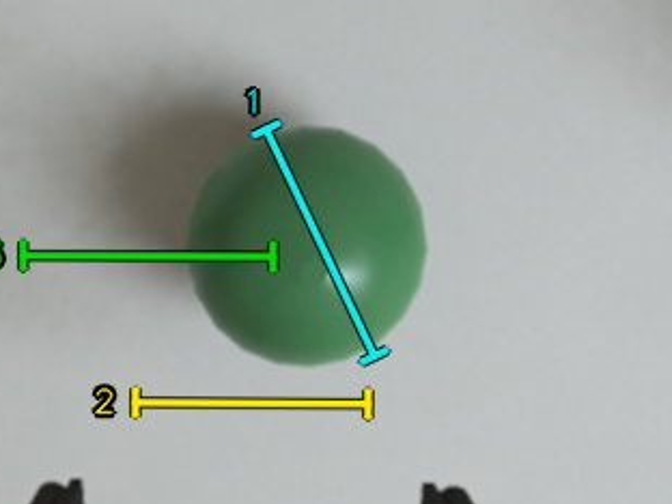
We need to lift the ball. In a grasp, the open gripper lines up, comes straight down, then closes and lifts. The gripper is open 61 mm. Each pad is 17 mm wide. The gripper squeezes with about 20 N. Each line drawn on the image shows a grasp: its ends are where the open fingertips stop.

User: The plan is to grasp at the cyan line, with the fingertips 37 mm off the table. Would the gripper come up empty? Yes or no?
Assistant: No
